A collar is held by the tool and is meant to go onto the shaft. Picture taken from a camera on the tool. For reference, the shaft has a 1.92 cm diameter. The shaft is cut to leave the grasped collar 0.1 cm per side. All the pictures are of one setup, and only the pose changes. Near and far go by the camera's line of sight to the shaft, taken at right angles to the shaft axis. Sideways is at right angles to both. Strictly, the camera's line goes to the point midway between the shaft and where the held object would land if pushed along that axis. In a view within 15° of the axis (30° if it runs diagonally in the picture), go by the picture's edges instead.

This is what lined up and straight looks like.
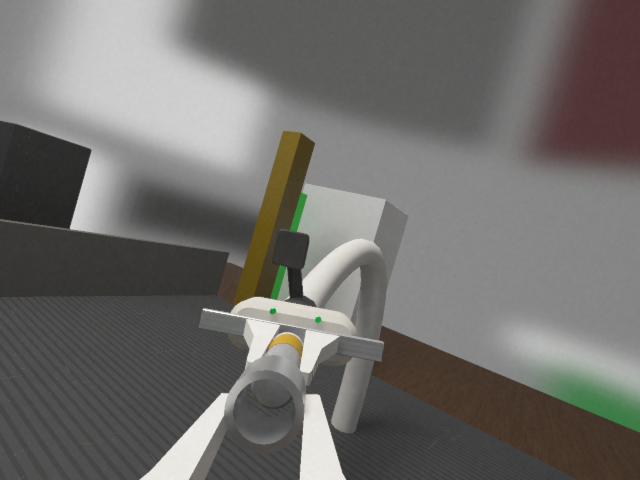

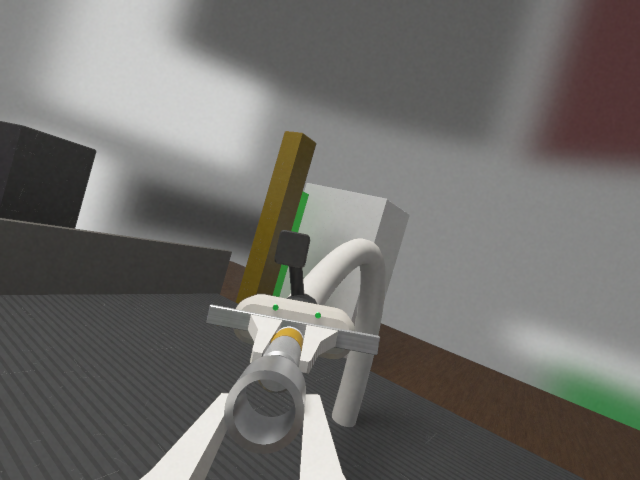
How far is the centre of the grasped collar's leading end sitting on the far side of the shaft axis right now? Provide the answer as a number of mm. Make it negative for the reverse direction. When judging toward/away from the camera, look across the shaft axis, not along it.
0.3
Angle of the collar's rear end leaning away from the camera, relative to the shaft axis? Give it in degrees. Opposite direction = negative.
0
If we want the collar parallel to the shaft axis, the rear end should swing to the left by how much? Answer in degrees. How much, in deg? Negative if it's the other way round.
0
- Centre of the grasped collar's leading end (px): (272, 389)
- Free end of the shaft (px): (276, 373)
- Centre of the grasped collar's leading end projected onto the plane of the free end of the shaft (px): (278, 374)
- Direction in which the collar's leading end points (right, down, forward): [-0.01, 0.10, 1.00]
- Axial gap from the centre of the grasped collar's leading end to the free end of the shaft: 20.1 mm
